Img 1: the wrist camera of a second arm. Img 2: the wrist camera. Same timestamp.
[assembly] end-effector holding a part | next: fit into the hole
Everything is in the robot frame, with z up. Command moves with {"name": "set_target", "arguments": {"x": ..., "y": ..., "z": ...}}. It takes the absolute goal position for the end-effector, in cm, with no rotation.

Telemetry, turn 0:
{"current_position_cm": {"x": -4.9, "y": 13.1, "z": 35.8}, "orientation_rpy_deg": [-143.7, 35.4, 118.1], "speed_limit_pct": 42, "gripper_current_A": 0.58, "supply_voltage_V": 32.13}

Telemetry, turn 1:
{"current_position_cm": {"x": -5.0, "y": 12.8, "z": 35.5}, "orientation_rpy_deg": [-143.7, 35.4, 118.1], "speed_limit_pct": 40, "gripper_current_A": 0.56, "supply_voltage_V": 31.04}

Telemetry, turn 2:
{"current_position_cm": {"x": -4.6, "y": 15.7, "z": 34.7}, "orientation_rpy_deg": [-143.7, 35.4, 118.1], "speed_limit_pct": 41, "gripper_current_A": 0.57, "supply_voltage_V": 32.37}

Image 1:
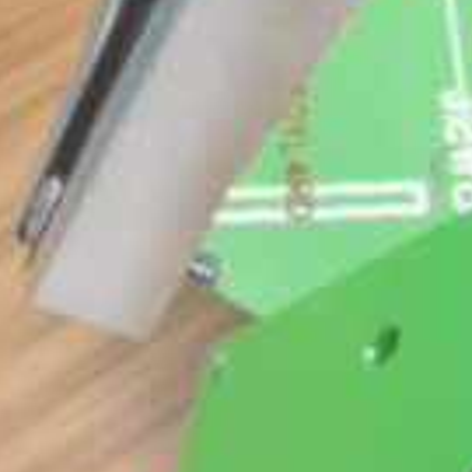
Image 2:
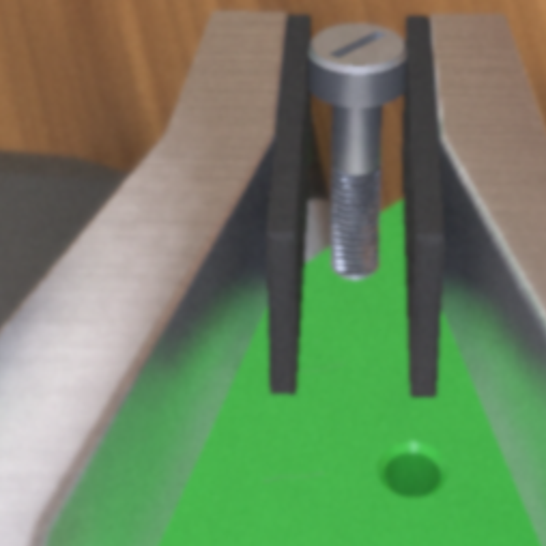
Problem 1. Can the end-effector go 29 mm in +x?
{"name": "set_target", "arguments": {"x": -1.7, "y": 15.7, "z": 34.7}}
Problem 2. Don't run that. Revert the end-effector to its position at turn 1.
{"name": "set_target", "arguments": {"x": -5.0, "y": 12.8, "z": 35.5}}
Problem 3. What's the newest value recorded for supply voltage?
32.37 V
